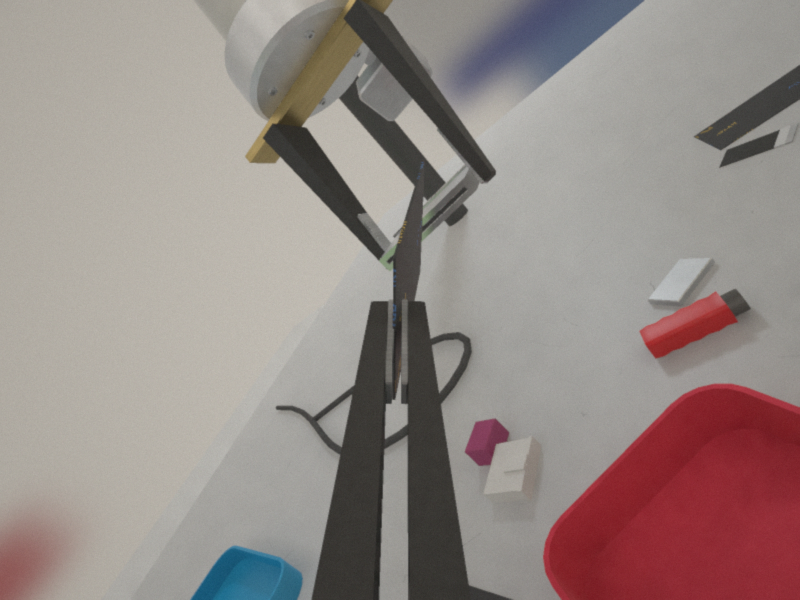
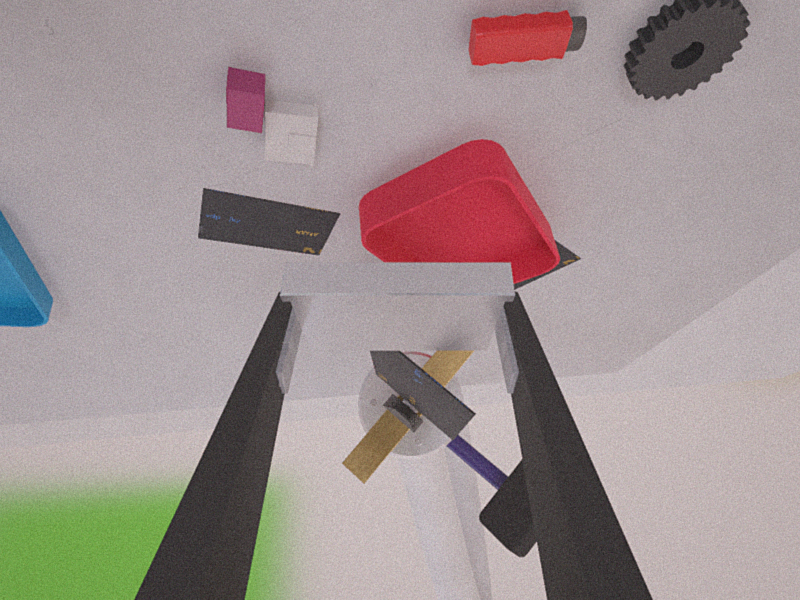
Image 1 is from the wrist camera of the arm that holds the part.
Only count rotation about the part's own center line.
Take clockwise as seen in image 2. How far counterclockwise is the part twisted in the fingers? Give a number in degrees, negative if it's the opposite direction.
0
